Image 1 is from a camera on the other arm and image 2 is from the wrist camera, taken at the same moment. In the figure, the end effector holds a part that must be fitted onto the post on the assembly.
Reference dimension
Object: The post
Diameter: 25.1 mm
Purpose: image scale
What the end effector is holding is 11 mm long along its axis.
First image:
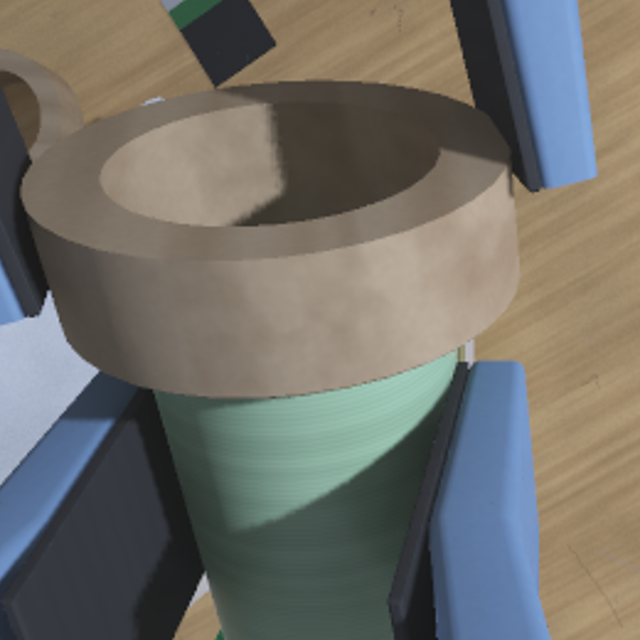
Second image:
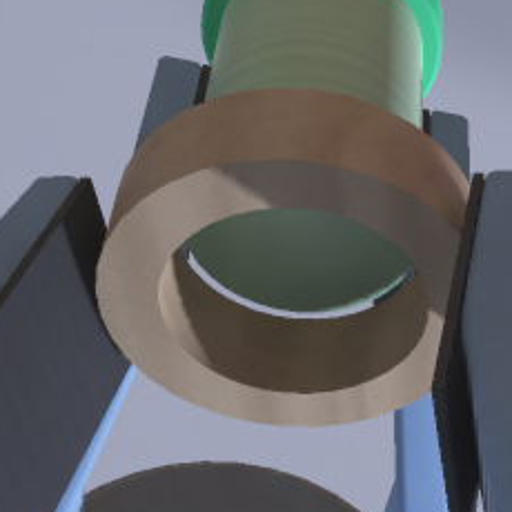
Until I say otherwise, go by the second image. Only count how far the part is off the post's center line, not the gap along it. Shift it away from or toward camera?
Away
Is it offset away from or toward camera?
Toward
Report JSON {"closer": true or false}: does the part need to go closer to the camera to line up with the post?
{"closer": false}
